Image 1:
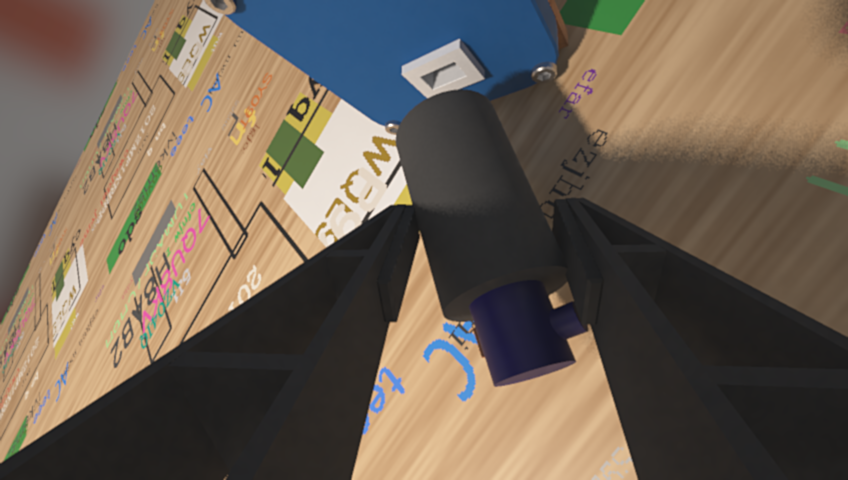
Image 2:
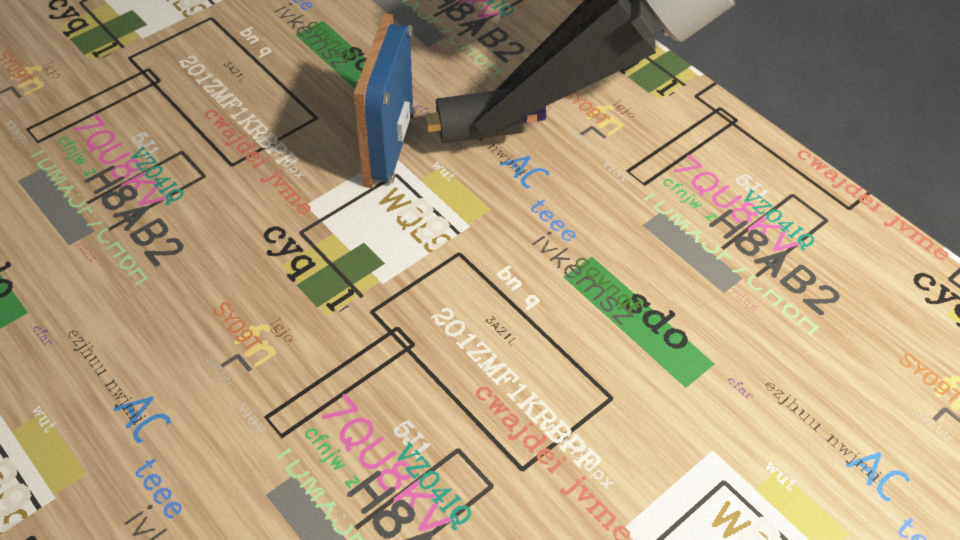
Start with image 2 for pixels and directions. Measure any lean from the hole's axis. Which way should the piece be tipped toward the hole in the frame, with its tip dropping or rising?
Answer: rising

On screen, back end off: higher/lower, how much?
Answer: Higher, 16°

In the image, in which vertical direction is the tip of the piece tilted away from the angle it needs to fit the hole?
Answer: Down

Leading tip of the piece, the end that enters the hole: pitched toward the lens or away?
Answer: Toward the lens

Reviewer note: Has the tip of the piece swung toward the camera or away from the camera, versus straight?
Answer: The tip has swung 14° toward the camera.

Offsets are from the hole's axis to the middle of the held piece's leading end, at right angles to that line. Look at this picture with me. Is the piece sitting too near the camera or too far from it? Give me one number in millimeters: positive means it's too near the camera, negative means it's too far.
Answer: +1.3 mm

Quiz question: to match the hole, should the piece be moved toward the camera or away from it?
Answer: Away from it

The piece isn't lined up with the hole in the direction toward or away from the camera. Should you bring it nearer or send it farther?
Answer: Farther

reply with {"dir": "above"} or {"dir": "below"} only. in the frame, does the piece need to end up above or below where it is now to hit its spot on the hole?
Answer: {"dir": "below"}
